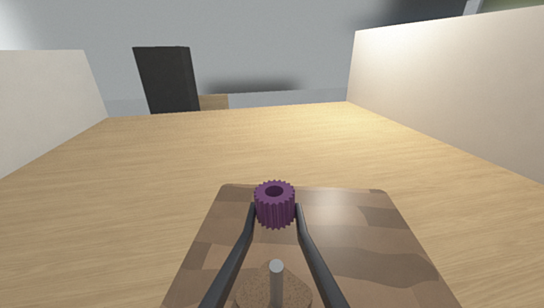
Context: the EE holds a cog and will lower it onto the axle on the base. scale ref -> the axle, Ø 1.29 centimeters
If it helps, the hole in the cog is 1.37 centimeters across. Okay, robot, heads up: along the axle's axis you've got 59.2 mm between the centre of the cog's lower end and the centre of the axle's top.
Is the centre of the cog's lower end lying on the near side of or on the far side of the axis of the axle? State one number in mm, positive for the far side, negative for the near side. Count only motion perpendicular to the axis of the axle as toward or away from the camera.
0.0
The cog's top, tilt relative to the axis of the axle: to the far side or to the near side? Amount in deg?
Far side, 1°
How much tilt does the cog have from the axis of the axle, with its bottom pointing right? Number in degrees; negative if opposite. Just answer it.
3
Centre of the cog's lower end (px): [275, 215]
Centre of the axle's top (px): [276, 265]
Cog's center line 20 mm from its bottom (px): [274, 193]
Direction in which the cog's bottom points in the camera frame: [0.07, 0.90, 0.43]
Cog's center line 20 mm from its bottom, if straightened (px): [275, 194]
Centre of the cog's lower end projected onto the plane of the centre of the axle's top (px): [276, 265]
